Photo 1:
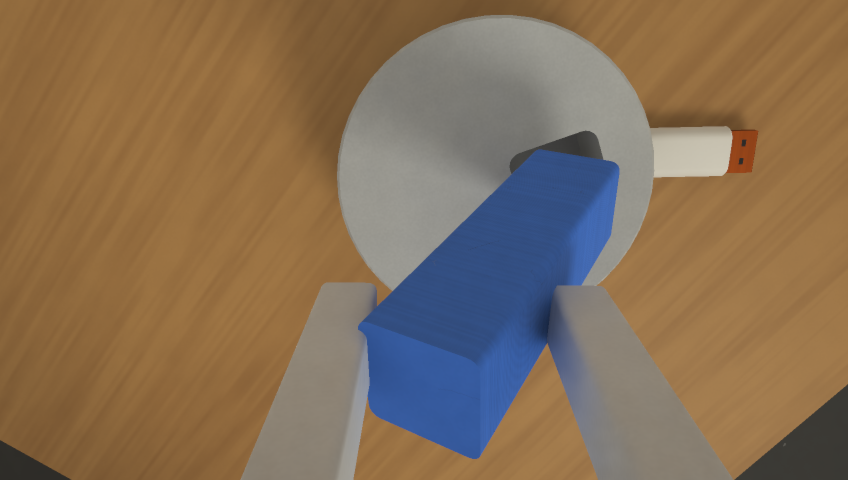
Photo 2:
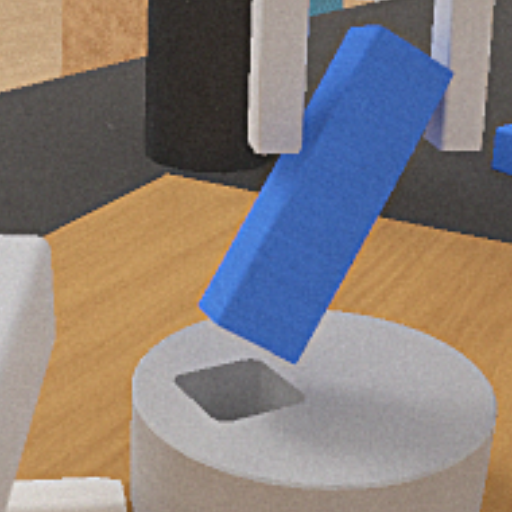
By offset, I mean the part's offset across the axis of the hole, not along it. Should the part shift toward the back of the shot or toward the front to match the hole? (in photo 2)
Toward the back

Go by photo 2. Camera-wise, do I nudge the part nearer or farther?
farther

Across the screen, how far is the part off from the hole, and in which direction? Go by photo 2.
1.0 mm to the right

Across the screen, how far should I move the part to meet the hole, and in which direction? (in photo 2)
1.0 mm to the left

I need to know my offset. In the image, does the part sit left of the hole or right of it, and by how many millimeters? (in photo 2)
Right of it, 1.0 mm

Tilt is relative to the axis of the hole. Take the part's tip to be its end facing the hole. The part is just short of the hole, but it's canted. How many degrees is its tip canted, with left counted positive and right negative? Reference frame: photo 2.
+26°

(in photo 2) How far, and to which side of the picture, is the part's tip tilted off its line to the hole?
26° to the left

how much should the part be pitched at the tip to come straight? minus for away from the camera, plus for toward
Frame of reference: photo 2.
-20°

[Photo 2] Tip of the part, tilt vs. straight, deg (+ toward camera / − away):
20°
